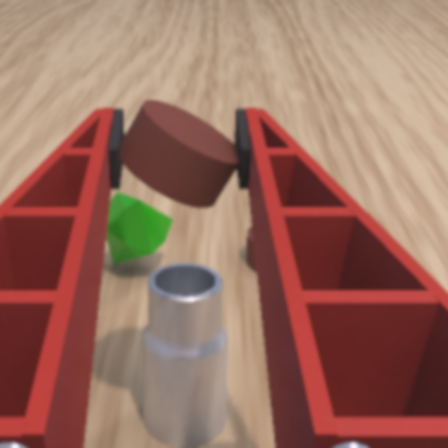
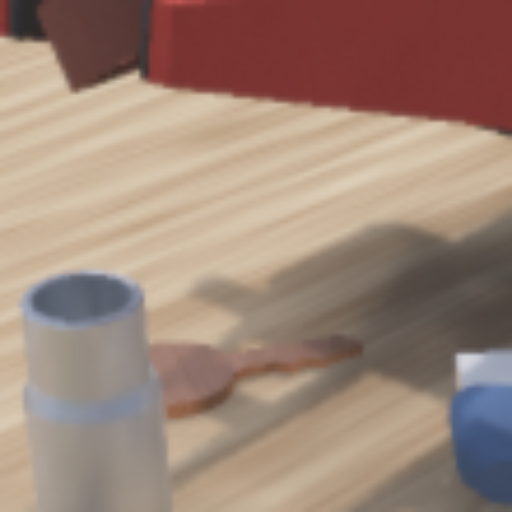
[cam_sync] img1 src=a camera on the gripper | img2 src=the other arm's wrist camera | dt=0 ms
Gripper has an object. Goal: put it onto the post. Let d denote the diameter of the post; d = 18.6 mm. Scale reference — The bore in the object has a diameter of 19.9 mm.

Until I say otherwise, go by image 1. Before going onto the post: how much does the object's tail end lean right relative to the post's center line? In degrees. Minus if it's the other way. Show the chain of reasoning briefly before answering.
Bottom at (166, 175)
10 mm back along its center line: (189, 137)
If it were straight, that would be at (166, 131)
The difference has a component of 23.0 px right
At about 4.72 px/mm, that's 23.0 / 4.72 = 4.9 mm
Its tail end leans asin(4.9 / 10) = 29° that way, so its bottom points left
Answer: 29
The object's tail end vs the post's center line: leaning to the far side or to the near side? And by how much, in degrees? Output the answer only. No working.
0°
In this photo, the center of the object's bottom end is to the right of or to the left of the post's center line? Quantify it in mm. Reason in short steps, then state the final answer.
Bottom at (166, 175), post at (185, 280)
Gap along the axis ≈ 32.9 mm
Pushed straight on, it lands at (167, 309)
Its miss has a component of 17.9 px left
Scale that way ≈ 4.2 px/mm
Offset = 17.9 / 4.2 = 4.3 mm
Answer: 4.3 mm left
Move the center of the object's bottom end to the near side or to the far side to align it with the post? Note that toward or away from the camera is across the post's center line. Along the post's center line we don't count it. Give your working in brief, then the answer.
Image 1: bottom at (166, 175), post at (185, 280)
Image 2: bottom at (150, 58), post at (81, 296)
Let g be the gap along the axis, d the offset away from image 1's camera, and s the offset to the right in image 1
s ≈ -4.3 mm
In image 1 it looks 22.2 mm out along the axis: 0.87 g + 0.49 d + 0.01 s = 22.2
In image 2 it looks 13.3 mm across the axis (right is positive): -0.78 d - 0.62 s = 13.3
Solving: g = 33.2 mm, d = -13.6 mm
Answer: far side
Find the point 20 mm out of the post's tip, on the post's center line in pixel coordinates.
(185, 205)
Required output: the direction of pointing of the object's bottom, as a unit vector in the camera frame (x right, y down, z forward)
[-0.49, 0.83, 0.29]
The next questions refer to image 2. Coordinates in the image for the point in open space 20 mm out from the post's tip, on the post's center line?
(67, 168)
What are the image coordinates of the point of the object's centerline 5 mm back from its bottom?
(136, 23)
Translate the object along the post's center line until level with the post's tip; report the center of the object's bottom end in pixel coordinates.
(167, 273)
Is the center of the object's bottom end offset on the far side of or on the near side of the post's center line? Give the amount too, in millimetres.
5.5 mm to the far side
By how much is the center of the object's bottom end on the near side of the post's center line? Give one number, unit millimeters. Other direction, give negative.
-5.5
